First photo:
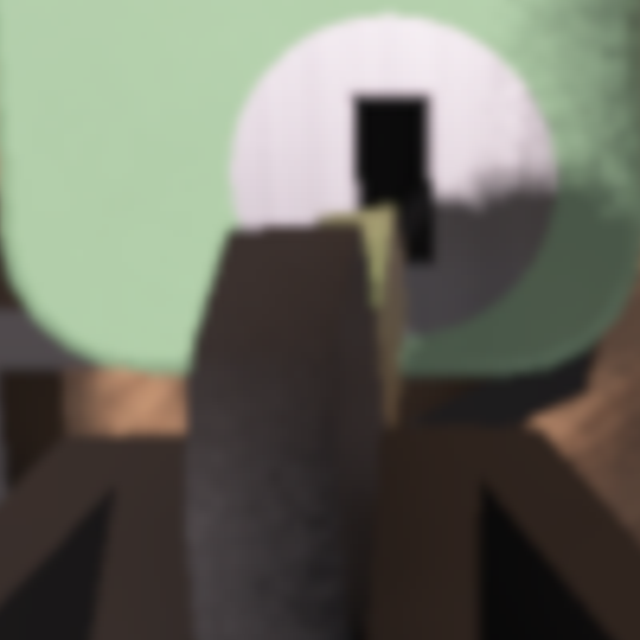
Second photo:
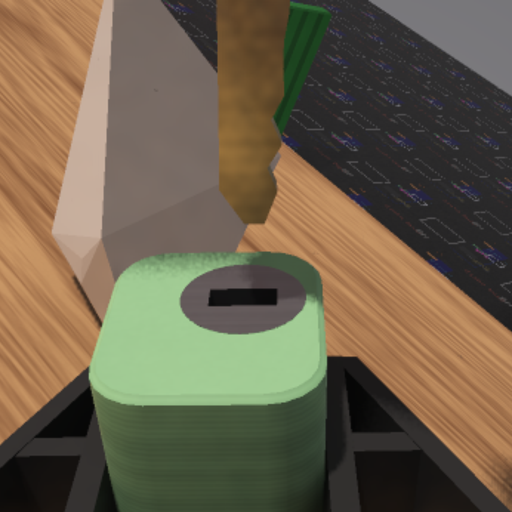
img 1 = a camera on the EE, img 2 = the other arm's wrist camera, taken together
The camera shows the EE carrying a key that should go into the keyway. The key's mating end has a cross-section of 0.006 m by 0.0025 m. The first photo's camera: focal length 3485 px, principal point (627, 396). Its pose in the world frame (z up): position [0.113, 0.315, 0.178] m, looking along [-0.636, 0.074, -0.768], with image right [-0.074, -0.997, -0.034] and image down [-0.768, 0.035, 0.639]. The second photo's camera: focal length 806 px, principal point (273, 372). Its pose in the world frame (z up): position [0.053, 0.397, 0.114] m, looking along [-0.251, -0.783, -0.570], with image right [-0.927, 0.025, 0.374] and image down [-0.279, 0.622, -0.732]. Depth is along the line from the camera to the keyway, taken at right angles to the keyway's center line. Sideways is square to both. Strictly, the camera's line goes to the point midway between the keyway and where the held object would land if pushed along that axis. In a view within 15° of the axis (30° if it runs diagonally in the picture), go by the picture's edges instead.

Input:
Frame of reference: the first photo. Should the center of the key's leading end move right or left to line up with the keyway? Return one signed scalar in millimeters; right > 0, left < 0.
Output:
-0.7

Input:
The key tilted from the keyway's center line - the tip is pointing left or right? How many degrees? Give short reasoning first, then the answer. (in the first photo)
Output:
Tip at (367, 271)
30 mm back along its center line: (314, 602)
If it were straight, that would be at (216, 554)
The difference has a component of 108.9 px right
At about 37.98 px/mm, that's 108.9 / 37.98 = 2.9 mm
Its rear end leans asin(2.9 / 30) = 6° that way, so its tip points left
=> left, 6°

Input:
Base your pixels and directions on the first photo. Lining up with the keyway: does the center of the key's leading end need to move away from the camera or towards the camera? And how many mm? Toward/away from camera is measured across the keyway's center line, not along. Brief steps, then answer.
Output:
The first photo: tip at (367, 271), keyway at (393, 178)
The second photo: tip at (254, 218), keyway at (243, 297)
Let g be the gap along the axis, d the offset away from the first photo's camera, and s the offset to the right in the first photo
s ≈ 0.7 mm
In the first photo it looks 3.2 mm out along the axis: 0.26 g + 0.97 d - 0.01 s = 3.2
In the second photo it looks 6.9 mm out along the axis: 0.84 g - 0.3 d + 0.45 s = 6.9
Solving: g = 8.2 mm, d = 1.1 mm
=> towards, 1.1 mm

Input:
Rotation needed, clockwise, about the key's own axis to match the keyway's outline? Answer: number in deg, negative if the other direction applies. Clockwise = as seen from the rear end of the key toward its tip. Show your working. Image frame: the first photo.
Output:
Across its tip, its midline runs from (331, 273) to (403, 268)
Matched to the keyway, that would run from (330, 271) to (403, 270)
So it's rolled about 2° counterclockwise
=> +2
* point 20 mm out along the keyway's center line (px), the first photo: (313, 321)
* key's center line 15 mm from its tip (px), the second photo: (256, 38)
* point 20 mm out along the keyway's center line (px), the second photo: (231, 86)
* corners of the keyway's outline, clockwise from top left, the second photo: (210, 289), (277, 288), (277, 305), (207, 306)
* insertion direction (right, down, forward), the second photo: [0.02, 0.78, 0.62]
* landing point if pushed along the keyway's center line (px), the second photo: (257, 297)
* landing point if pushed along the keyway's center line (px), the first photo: (396, 215)
